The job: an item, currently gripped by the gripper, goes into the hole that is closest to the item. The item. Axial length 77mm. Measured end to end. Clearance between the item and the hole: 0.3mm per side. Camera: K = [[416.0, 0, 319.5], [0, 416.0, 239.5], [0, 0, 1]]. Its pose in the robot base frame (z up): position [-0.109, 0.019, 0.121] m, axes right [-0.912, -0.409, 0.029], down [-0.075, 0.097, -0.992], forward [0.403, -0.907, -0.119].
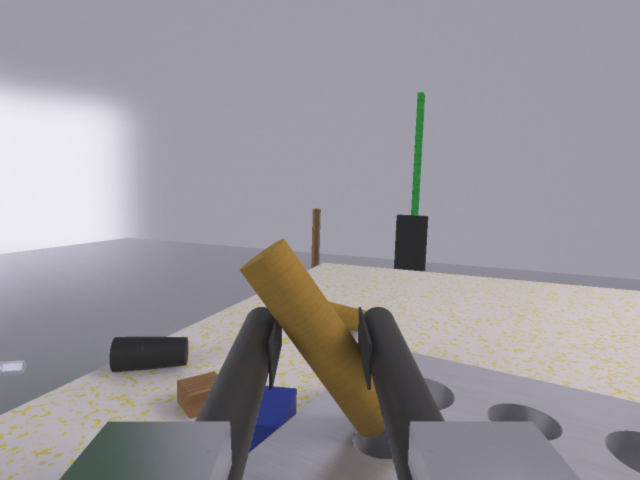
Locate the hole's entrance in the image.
x=380, y=440
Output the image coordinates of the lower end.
x=378, y=416
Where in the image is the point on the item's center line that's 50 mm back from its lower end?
x=304, y=313
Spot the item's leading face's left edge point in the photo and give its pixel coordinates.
x=357, y=425
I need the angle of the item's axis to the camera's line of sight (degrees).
59°
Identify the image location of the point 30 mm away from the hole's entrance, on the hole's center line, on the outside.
x=384, y=363
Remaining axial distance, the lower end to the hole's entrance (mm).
6 mm
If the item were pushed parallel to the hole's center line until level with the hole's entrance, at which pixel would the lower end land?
x=377, y=430
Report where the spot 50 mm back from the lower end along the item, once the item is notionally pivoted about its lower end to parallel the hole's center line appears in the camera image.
x=384, y=289
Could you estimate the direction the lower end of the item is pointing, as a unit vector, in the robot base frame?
[-0.51, -0.28, -0.81]
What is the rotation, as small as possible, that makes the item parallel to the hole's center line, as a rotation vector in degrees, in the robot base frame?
[17, -31, 0]
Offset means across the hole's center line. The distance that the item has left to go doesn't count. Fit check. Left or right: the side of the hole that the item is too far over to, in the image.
Left
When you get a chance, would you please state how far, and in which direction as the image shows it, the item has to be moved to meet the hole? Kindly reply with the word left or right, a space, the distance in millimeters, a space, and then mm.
right 1 mm
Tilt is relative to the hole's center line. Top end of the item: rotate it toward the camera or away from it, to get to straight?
Away
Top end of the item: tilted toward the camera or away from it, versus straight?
Toward
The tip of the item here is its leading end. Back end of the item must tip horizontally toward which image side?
Right
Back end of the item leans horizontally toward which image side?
Left
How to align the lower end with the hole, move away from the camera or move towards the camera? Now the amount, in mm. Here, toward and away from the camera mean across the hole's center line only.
towards, 6 mm
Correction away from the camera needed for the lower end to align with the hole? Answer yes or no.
no
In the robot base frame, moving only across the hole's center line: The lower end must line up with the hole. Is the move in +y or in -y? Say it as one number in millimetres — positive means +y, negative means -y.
6
